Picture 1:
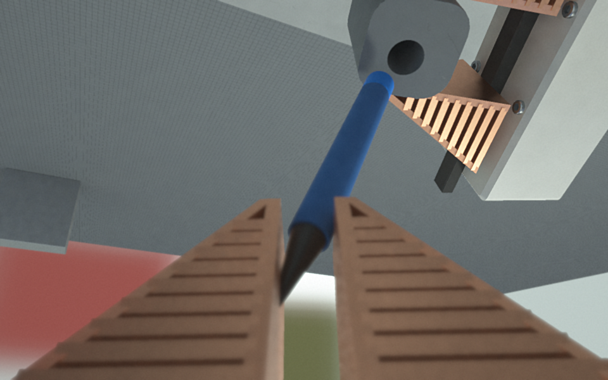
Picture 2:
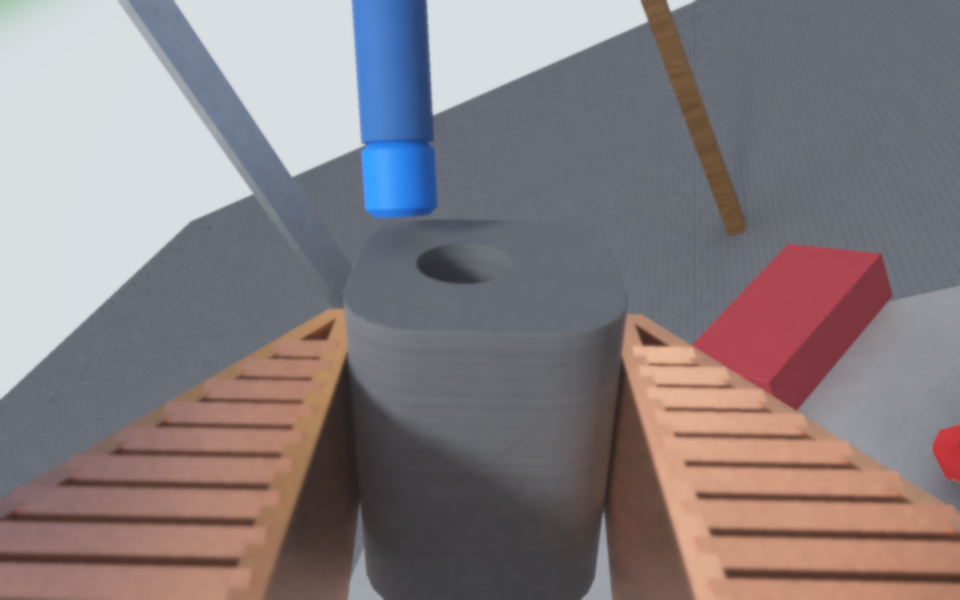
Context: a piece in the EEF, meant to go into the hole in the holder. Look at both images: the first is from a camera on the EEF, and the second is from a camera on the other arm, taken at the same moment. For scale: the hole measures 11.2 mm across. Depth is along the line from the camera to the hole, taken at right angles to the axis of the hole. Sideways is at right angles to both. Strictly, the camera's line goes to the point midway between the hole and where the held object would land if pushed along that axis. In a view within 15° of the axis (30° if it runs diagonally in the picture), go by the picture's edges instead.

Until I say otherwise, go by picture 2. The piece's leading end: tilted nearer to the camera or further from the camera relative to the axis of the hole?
Nearer
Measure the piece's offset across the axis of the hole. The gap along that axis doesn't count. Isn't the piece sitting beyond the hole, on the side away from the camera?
Yes
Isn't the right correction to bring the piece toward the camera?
Yes
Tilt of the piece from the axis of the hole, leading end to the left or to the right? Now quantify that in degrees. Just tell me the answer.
Right, 1.9°
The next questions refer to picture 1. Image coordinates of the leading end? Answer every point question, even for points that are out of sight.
[380, 82]
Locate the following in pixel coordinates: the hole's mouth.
[405, 57]
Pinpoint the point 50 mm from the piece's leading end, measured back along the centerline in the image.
[336, 177]
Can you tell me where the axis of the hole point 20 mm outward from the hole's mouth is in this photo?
[418, 88]
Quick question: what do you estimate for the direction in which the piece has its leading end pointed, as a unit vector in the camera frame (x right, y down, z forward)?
[0.32, -0.60, 0.73]
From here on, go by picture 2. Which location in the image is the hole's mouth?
[464, 262]
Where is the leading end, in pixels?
[402, 216]
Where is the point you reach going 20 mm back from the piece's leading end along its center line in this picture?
[392, 45]
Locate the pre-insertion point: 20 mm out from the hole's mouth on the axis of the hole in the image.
[464, 87]
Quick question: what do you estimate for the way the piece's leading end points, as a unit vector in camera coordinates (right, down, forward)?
[0.04, 0.99, 0.15]
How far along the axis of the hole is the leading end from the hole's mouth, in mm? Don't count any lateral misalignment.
3.2 mm
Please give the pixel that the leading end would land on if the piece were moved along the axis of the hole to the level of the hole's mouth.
[403, 240]
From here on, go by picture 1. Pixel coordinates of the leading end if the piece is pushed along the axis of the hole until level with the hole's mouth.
[378, 78]
